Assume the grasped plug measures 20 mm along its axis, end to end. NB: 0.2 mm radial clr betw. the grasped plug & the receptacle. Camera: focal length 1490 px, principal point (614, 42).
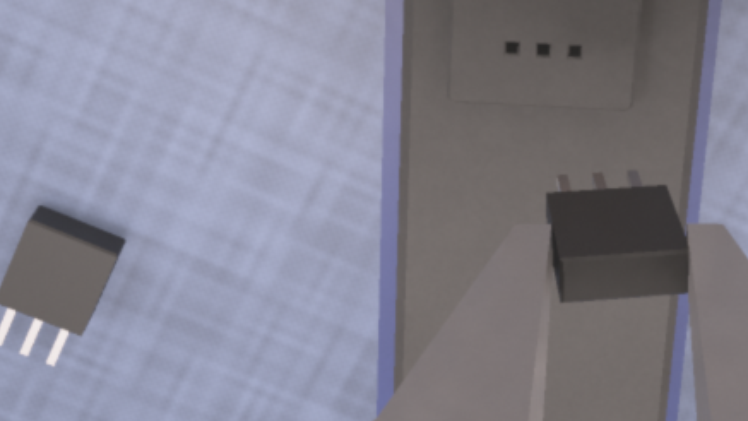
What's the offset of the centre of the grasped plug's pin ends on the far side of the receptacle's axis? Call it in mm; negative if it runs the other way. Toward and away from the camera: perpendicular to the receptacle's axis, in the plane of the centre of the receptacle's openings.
6
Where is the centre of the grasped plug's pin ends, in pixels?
(597, 177)
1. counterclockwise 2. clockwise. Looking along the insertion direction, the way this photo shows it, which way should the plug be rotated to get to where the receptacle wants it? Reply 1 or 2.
2
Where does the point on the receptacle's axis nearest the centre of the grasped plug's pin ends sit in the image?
(543, 126)
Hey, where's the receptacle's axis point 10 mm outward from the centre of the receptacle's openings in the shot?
(543, 85)
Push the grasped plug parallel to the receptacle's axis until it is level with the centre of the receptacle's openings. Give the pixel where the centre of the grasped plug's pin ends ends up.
(590, 96)
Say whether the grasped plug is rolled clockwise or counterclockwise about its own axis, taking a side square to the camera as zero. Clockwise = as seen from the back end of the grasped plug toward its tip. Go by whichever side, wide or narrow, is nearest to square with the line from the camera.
Clockwise
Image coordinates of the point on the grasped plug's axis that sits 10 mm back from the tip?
(610, 224)
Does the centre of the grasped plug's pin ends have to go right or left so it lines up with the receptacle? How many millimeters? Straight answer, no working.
5 mm left
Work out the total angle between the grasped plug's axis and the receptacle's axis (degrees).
5
